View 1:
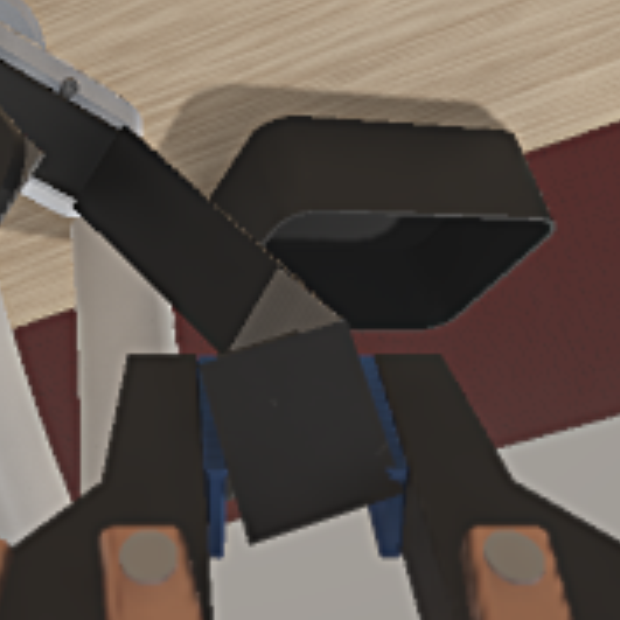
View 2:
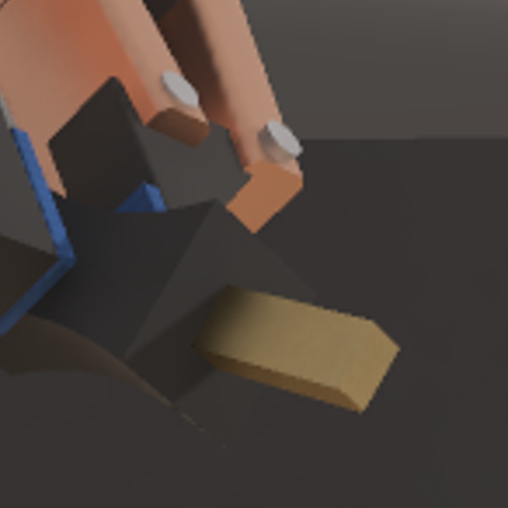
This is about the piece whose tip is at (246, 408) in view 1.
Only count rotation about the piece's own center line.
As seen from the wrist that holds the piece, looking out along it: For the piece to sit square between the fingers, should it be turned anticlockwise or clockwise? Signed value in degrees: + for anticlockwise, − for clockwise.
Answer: -16
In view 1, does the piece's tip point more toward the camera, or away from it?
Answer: away
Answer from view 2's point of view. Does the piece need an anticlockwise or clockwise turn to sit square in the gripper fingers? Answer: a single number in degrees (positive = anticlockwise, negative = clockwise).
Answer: 16
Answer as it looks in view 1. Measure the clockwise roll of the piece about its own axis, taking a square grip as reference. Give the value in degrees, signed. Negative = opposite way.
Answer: -16
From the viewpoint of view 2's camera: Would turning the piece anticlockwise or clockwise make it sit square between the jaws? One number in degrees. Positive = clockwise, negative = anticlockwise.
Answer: -16
